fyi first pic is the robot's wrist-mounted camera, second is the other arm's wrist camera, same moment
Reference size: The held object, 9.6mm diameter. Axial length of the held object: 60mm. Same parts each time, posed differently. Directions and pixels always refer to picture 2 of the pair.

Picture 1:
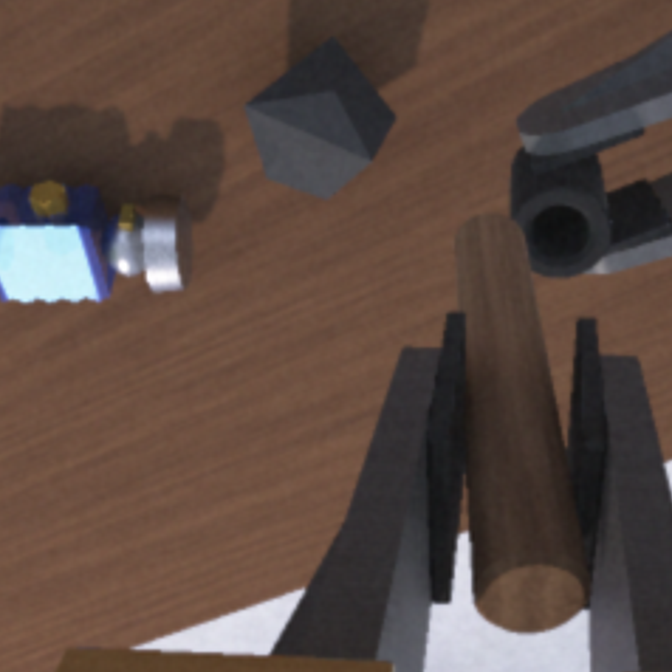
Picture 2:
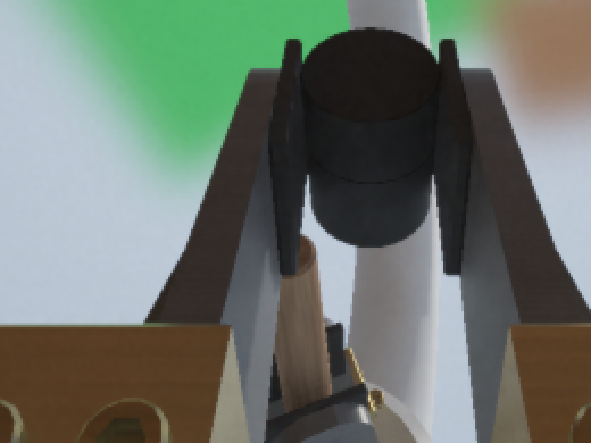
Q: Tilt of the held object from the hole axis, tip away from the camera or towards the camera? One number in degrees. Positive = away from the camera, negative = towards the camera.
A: 5
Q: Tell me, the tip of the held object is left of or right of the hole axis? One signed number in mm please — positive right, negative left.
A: -13.1
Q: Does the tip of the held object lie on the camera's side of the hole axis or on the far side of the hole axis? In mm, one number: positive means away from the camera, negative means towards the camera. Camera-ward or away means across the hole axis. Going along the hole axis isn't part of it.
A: 7.6

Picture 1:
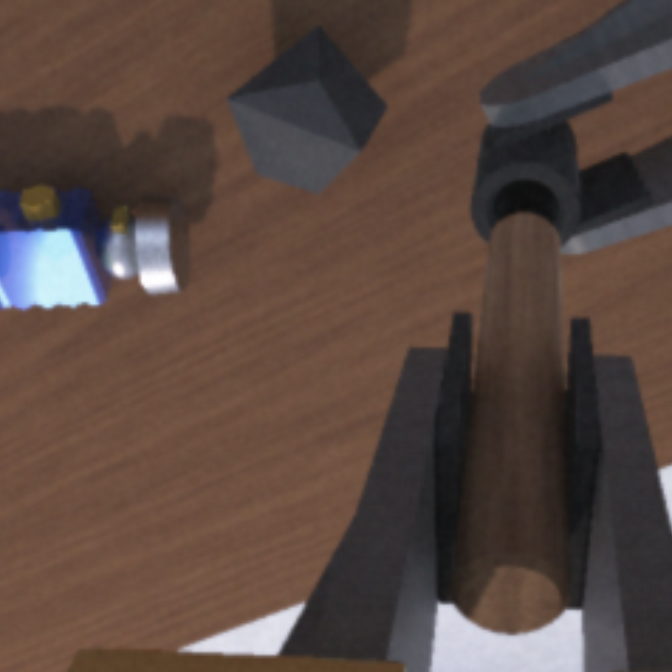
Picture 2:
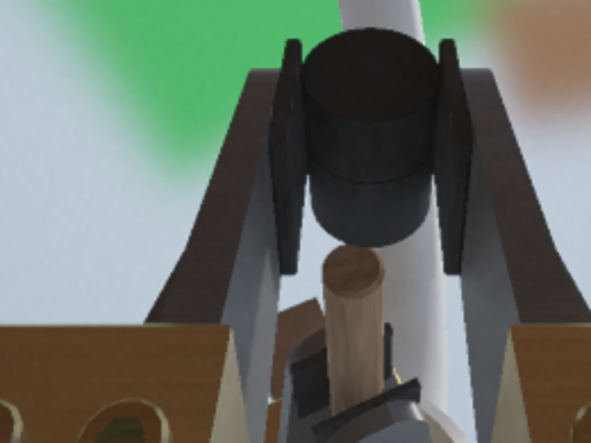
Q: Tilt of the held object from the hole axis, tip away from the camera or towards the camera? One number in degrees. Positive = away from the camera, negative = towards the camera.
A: 0
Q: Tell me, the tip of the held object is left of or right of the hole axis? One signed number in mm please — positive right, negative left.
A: -2.7
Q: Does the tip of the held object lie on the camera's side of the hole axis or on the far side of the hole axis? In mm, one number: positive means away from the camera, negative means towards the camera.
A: -1.1
